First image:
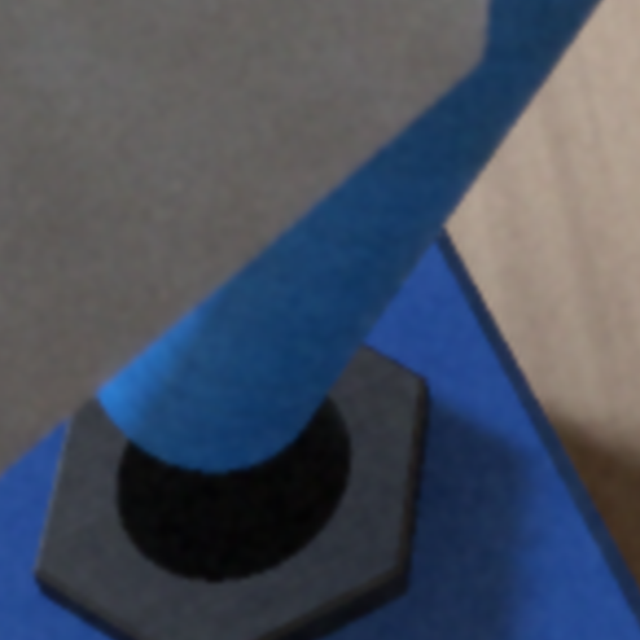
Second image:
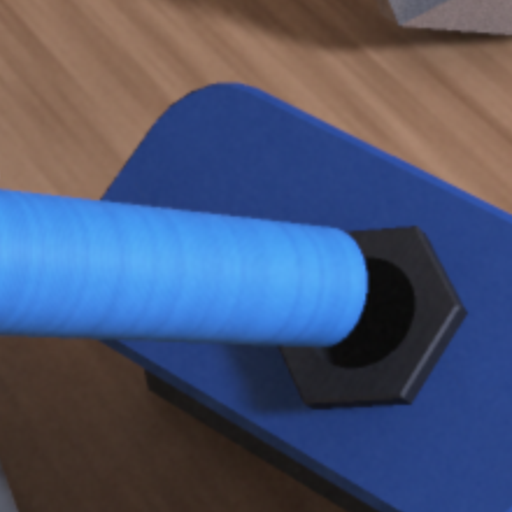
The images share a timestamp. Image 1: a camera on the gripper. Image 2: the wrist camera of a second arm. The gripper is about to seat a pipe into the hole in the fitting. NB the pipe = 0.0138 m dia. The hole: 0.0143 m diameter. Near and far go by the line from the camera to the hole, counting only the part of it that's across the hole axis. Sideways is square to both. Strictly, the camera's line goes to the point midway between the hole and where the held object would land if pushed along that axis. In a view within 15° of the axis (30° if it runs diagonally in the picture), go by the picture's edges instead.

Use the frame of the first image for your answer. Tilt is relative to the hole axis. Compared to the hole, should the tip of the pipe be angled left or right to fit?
Right.

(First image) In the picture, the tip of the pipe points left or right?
left

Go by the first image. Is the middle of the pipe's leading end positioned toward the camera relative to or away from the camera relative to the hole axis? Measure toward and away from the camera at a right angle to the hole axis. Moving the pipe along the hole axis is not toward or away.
Away
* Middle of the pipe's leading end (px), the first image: x=208, y=357
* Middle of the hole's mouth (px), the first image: x=234, y=469
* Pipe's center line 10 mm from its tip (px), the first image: x=261, y=272
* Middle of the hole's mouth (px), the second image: x=360, y=312
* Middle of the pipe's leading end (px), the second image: x=323, y=287
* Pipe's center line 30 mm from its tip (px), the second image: x=101, y=270
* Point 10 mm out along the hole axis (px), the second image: x=326, y=284
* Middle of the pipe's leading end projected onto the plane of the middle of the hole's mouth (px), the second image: x=363, y=318
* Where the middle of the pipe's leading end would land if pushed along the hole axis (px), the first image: x=237, y=454
